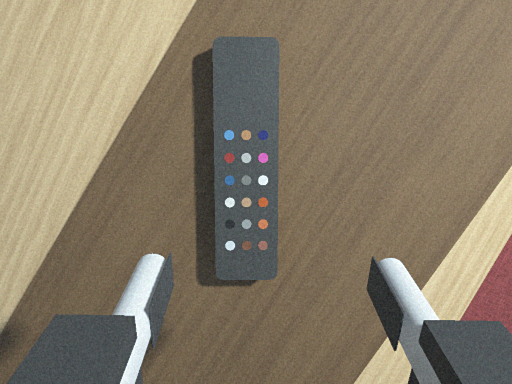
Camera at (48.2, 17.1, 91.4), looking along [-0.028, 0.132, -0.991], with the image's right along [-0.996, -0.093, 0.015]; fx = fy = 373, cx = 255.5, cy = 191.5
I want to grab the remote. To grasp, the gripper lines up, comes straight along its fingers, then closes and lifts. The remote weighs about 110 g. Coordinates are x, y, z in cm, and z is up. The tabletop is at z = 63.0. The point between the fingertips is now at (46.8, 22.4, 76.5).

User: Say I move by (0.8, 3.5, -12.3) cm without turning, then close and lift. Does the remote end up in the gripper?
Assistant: Yes
